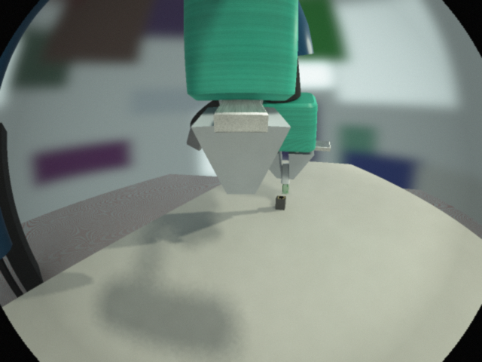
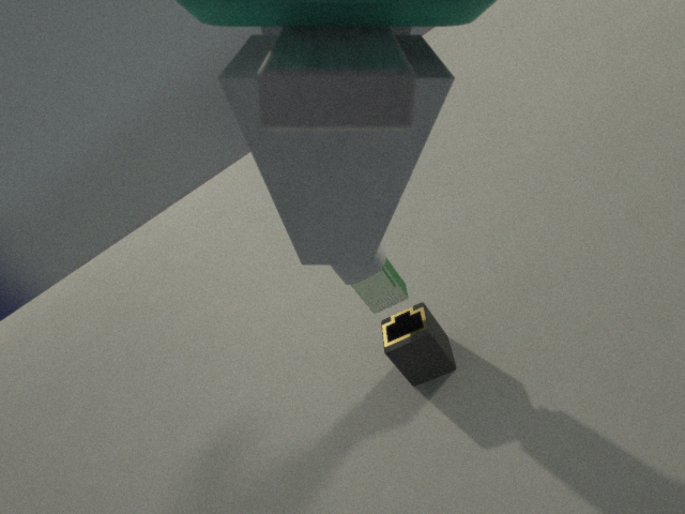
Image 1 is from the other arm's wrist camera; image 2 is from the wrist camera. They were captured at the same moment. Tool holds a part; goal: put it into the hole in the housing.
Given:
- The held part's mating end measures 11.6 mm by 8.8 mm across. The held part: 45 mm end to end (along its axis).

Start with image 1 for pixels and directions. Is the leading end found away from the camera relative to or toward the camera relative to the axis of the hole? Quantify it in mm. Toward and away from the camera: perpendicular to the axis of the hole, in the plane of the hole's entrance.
toward, 1 mm
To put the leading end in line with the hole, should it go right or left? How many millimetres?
left, 5 mm
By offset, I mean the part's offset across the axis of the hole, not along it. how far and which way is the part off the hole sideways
5 mm right
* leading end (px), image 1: (284, 192)
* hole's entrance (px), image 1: (281, 197)
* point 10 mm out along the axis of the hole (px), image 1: (281, 191)
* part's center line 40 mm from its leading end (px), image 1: (285, 166)
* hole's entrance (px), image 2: (404, 326)
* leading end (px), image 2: (390, 299)
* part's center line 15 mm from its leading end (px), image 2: (364, 266)
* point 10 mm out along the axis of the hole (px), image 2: (387, 306)
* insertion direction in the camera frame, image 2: [0.55, 0.67, 0.50]
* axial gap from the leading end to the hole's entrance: 7 mm
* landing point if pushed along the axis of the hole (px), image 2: (402, 314)
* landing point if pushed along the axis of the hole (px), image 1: (284, 197)
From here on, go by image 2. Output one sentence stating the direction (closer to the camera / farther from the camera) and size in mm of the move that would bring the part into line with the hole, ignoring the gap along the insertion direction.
Move it 5 mm closer to the camera.
